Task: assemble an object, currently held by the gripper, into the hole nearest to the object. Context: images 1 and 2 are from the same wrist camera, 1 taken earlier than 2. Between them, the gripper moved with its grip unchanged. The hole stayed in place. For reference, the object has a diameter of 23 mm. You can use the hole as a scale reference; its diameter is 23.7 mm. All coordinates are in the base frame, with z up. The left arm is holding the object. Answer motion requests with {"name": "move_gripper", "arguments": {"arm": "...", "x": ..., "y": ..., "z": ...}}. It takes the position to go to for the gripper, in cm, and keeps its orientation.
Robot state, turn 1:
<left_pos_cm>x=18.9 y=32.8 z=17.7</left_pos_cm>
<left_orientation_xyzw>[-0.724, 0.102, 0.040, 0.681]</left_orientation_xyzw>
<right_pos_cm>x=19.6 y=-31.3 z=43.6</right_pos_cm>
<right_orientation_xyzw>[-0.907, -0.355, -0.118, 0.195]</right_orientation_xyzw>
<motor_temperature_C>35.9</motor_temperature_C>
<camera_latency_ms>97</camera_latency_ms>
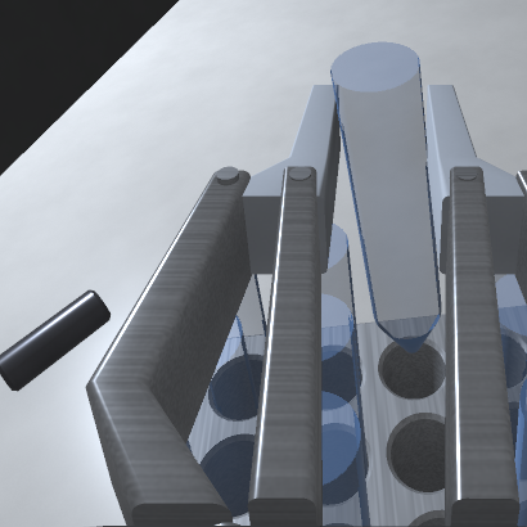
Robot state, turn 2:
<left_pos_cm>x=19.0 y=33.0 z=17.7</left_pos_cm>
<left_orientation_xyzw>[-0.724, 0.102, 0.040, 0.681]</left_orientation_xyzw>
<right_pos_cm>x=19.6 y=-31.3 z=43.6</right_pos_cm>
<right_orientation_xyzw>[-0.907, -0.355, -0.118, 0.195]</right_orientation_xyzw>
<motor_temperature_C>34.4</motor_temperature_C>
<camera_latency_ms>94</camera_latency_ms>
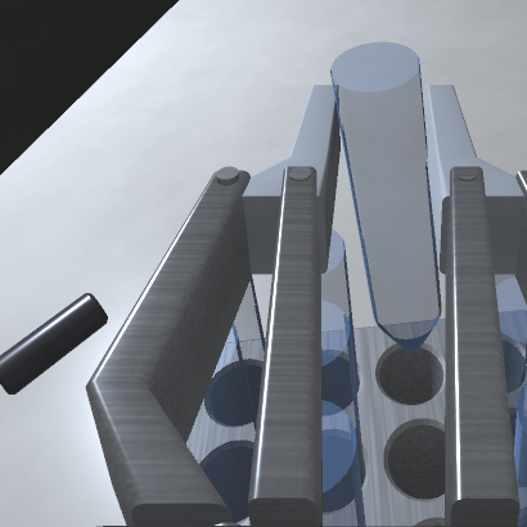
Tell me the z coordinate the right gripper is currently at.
43.6 cm
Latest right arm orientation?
[-0.907, -0.355, -0.118, 0.195]
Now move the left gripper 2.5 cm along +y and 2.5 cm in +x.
{"name": "move_gripper", "arguments": {"arm": "left", "x": 21.5, "y": 35.5, "z": 17.7}}
